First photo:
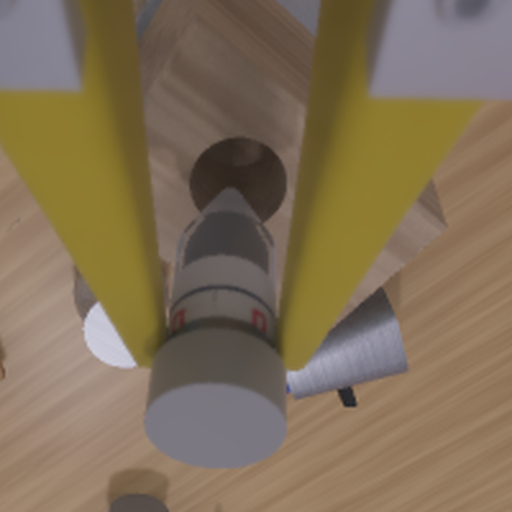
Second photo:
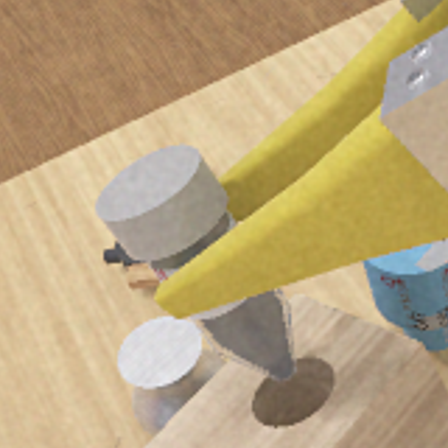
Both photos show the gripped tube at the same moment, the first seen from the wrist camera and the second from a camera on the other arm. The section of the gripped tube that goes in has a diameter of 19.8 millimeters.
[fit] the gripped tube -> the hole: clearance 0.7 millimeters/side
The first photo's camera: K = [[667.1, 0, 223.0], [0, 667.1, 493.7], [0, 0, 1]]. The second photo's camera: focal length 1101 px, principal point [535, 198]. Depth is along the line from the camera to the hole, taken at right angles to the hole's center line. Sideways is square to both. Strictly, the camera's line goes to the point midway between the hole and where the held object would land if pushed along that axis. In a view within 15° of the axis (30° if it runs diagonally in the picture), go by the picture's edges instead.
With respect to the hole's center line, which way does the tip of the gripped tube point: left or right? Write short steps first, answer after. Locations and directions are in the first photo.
Tip at [230, 198]
50 mm back along its center line: [218, 378]
If it were straight, that would be at [229, 365]
The difference has a component of 10.8 px left
At about 5.79 px/mm, that's 10.8 / 5.79 = 1.9 mm
Its tail end leans asin(1.9 / 50) = 2° that way, so its tip points right
Final answer: Right
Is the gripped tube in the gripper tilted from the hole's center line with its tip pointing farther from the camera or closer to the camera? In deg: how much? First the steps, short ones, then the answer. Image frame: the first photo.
Tip at [230, 198]
50 mm back along its center line: [218, 378]
If it were straight, that would be at [229, 365]
The difference has a component of 13.6 px farther from the camera
At about 4.16 px/mm, that's 13.6 / 4.16 = 3.3 mm
Its tail end leans asin(3.3 / 50) = 4° that way, so its tip points closer to the camera
Final answer: Closer, 4 deg
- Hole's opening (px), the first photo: [238, 186]
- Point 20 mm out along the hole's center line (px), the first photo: [238, 242]
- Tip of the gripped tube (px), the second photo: [286, 374]
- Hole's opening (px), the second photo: [293, 391]
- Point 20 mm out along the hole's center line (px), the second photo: [257, 336]
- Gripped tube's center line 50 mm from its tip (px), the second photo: [176, 220]
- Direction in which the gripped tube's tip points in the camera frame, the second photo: [0.34, 0.74, 0.58]
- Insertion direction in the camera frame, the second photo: [0.27, 0.73, 0.62]
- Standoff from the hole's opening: 4.4 mm
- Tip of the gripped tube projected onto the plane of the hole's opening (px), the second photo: [294, 385]
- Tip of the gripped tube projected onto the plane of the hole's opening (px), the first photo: [230, 186]
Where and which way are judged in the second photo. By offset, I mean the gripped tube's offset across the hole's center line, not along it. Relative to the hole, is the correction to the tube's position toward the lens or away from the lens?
Toward the lens
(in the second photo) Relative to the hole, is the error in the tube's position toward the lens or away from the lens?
Away from the lens
